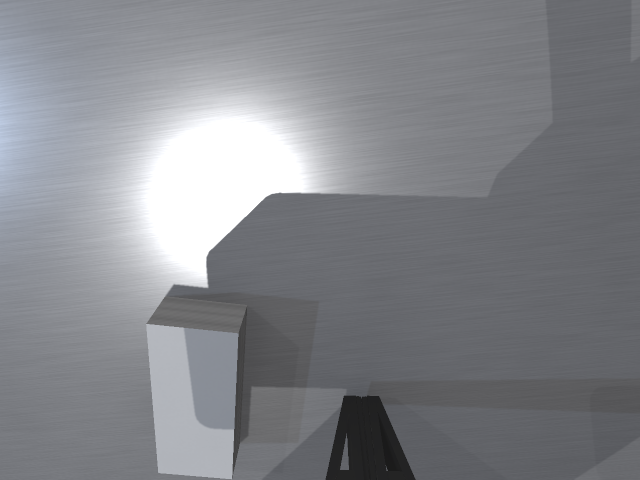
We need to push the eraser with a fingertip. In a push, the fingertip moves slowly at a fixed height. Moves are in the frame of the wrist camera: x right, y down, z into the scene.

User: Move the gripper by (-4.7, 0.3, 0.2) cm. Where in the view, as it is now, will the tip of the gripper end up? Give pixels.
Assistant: (200, 414)

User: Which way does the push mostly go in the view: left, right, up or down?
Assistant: left

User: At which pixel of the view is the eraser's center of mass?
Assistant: (200, 393)

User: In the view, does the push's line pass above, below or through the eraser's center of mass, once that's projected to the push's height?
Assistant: Below it

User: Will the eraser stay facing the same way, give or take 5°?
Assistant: No

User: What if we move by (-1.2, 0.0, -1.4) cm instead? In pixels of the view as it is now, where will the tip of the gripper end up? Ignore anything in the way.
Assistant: (319, 430)
